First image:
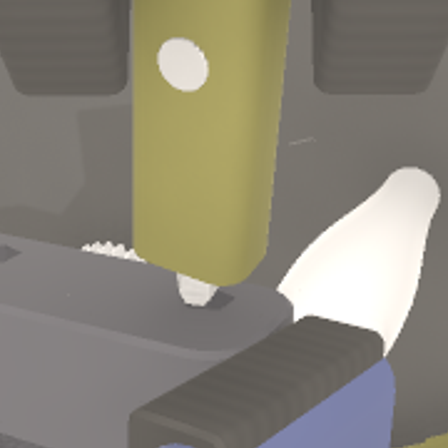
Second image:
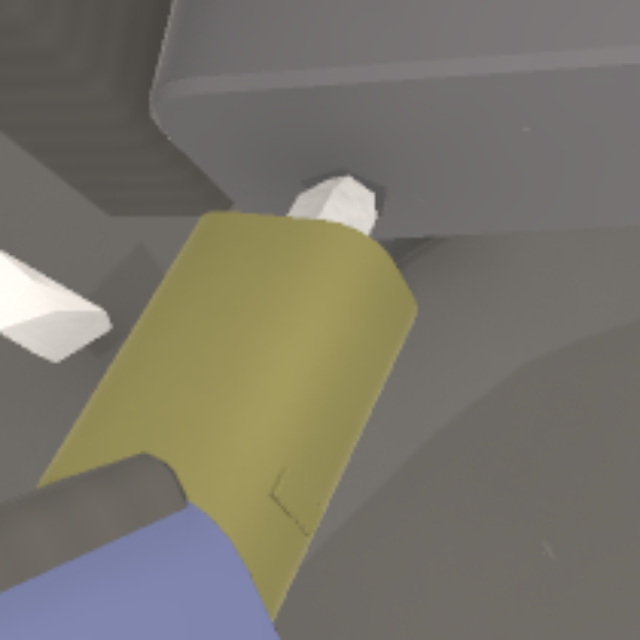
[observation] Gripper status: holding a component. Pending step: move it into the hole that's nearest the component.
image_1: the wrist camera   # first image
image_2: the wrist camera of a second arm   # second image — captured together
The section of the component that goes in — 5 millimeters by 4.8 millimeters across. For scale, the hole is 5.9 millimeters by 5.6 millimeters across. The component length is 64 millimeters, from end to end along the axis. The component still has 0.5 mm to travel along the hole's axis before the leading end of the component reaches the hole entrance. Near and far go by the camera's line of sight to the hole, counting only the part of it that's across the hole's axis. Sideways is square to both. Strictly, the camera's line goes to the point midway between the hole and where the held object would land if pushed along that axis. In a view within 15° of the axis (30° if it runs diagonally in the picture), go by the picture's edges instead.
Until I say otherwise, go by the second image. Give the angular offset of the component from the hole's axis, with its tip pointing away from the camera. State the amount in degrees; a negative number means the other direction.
6
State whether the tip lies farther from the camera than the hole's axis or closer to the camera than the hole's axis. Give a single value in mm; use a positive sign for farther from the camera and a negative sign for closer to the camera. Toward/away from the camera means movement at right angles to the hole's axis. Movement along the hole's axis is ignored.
-1.2
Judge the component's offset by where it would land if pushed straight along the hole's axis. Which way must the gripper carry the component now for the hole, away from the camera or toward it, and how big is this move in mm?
Away from the camera, 1.2 mm.
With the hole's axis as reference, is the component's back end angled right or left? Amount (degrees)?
left, 14°
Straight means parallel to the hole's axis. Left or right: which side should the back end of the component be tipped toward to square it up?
Right
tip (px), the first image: (197, 296)
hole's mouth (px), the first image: (207, 299)
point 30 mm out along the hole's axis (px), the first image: (206, 14)
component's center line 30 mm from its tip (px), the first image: (210, 36)
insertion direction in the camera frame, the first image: [0.02, 0.92, 0.38]
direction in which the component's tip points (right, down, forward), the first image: [-0.02, 0.79, 0.61]
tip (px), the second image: (351, 191)
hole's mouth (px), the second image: (348, 193)
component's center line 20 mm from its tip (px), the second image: (212, 451)
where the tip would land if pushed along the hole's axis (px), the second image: (352, 185)
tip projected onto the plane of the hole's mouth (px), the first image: (197, 301)
